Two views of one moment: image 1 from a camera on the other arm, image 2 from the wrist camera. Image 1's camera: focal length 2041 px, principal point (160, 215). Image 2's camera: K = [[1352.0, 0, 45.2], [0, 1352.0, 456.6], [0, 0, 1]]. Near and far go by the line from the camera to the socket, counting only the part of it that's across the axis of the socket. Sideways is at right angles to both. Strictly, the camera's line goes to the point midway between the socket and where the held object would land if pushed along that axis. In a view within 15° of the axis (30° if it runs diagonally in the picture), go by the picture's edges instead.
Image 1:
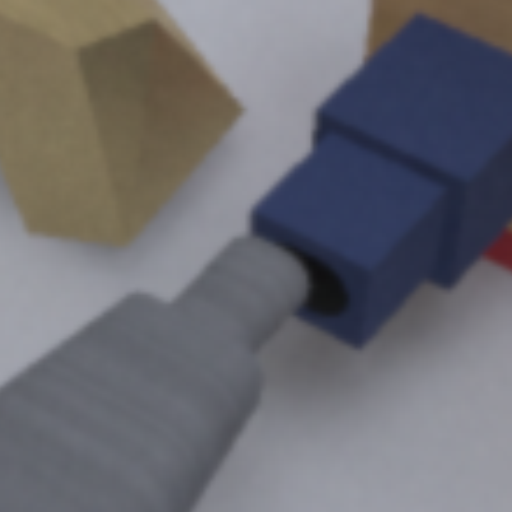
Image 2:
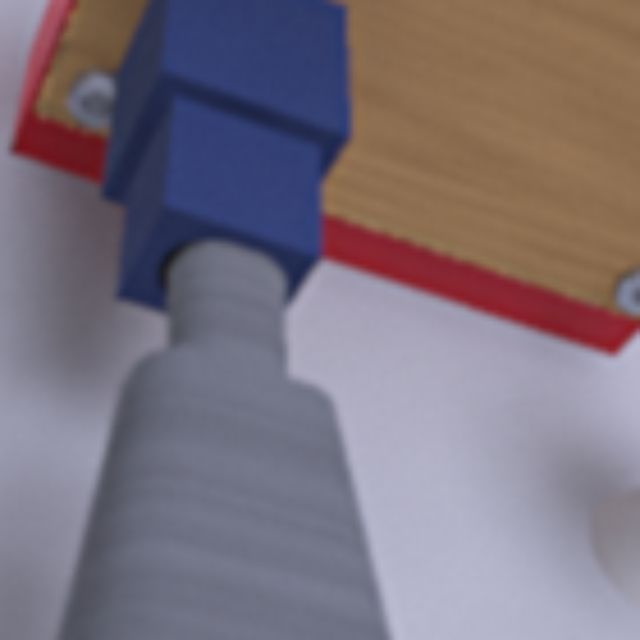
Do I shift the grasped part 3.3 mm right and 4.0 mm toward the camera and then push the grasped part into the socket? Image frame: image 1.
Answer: No. That move goes the wrong way. Move the grasped part 3.3 mm right and 4.0 mm away from the camera. Then push it straight in.
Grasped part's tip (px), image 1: (269, 268)
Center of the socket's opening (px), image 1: (305, 280)
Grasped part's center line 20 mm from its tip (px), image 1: (147, 397)
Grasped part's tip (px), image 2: (226, 277)
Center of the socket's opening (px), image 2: (215, 279)
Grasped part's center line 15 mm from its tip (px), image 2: (226, 425)
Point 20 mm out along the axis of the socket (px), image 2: (206, 467)
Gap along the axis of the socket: 5.2 mm
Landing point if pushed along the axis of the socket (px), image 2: (228, 232)
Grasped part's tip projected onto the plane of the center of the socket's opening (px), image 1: (299, 238)
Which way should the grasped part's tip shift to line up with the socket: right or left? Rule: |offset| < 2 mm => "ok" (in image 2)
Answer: ok
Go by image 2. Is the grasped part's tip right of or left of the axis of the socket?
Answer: Right
